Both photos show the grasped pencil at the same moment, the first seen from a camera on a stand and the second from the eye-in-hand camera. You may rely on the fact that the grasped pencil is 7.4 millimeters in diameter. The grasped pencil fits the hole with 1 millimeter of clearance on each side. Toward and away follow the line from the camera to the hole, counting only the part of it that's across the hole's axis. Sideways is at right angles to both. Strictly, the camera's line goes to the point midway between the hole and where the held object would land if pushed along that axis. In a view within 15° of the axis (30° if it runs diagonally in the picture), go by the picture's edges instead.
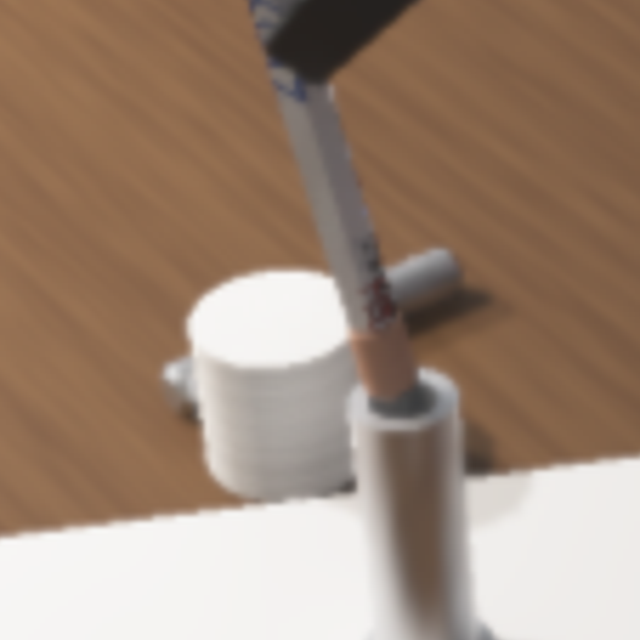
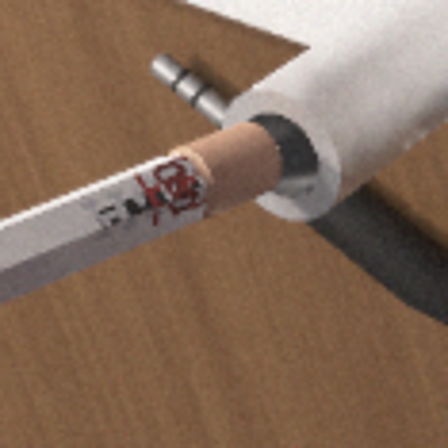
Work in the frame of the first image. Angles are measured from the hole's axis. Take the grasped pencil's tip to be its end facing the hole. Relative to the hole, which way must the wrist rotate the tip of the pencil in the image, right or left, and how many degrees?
Left, 10 degrees

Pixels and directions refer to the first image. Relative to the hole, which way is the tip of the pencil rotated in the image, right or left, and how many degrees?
Right, 10 degrees

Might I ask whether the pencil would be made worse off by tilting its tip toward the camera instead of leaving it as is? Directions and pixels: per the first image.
Yes

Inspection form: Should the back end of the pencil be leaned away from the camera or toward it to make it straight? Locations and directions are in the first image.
The back end should be leaned 4° toward the camera.

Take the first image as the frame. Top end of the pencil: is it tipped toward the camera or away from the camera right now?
away

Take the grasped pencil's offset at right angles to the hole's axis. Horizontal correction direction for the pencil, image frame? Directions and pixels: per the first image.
right

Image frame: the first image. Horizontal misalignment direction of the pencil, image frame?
left

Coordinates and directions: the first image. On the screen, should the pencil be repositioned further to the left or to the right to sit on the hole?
It should be repositioned further to the right.
